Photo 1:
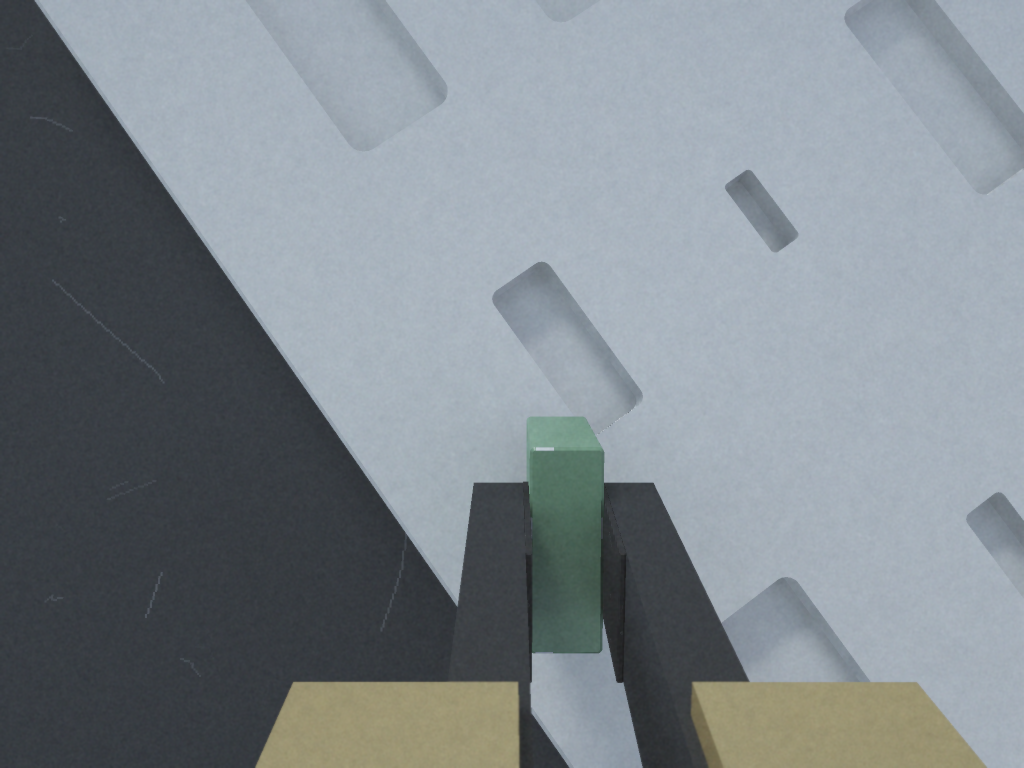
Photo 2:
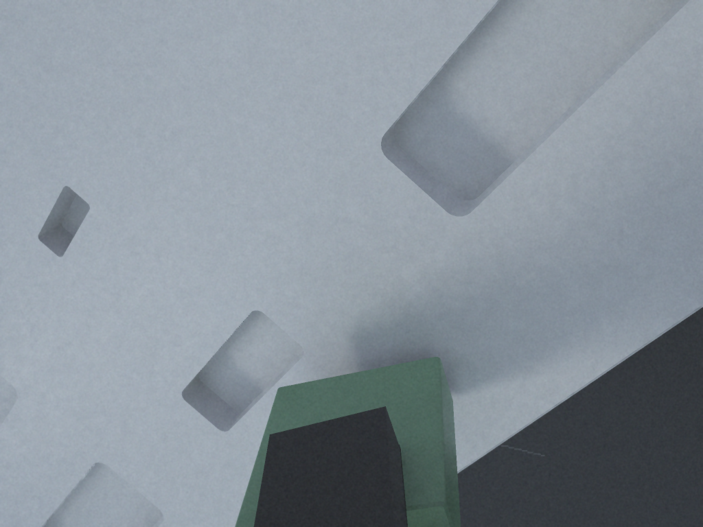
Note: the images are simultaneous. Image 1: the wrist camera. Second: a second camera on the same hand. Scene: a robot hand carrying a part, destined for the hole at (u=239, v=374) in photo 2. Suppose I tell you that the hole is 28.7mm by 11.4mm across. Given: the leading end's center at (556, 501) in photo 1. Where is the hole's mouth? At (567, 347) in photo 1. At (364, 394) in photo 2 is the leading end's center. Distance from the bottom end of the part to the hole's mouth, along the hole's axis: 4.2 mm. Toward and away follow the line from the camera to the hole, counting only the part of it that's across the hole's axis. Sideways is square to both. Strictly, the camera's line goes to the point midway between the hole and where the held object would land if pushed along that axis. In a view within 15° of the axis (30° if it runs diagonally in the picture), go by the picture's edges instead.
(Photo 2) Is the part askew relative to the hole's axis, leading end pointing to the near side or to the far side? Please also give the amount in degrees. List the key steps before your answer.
Leading end at (364, 394)
10 mm back along its center line: (359, 436)
If it were straight, that would be at (343, 435)
The difference has a component of 6.3 px to the near side
At about 5.04 px/mm, that's 6.3 / 5.04 = 1.2 mm
Its rear end leans asin(1.2 / 10) = 7° that way, so its leading end points to the far side
Answer: 7 degrees to the far side

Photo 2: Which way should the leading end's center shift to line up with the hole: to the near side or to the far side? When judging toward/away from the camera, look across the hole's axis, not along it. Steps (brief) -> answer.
Leading end at (364, 394), hole at (239, 374)
Gap along the axis ≈ 4.2 mm
Pushed straight in, it lands at (372, 379)
Its miss has a component of 70.5 px to the near side
Scale that way ≈ 4.41 px/mm
Offset = 70.5 / 4.41 = 16.0 mm
Answer: Far side

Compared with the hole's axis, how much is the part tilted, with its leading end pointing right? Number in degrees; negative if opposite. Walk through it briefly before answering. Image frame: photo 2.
Leading end at (364, 394)
10 mm back along its center line: (359, 436)
If it were straight, that would be at (343, 435)
The difference has a component of 13.7 px right
At about 6.9 px/mm, that's 13.7 / 6.9 = 2.0 mm
Its rear end leans asin(2.0 / 10) = 12° that way, so its leading end points left
Answer: -12

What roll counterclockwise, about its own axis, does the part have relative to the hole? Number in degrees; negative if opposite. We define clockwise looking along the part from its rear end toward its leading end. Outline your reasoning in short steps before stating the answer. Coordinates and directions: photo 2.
Across its leading end, its midline runs from (285, 409) to (447, 379)
Matched to the hole, that would run from (314, 443) to (419, 341)
So it's rolled about 35° clockwise
Answer: -35

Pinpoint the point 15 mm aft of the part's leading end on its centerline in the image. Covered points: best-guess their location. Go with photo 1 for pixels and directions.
(560, 524)

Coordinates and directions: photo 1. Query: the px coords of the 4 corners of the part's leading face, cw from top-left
(526, 416), (586, 416), (585, 584), (526, 584)

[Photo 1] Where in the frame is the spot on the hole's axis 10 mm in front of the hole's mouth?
(574, 336)

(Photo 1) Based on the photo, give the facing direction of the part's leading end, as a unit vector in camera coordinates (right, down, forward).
[0.00, -0.10, 1.00]

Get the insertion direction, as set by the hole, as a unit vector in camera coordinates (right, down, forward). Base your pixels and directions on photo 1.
[-0.06, 0.13, 0.99]

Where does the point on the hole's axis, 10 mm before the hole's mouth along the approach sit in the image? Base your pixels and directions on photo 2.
(211, 409)

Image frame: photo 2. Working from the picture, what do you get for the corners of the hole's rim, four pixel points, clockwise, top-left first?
(256, 306), (307, 351), (224, 434), (178, 395)

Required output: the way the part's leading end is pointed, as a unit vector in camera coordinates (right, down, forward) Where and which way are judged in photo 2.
[0.09, -0.44, 0.89]

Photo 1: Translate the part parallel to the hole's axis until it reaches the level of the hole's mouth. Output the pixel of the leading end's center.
(553, 501)
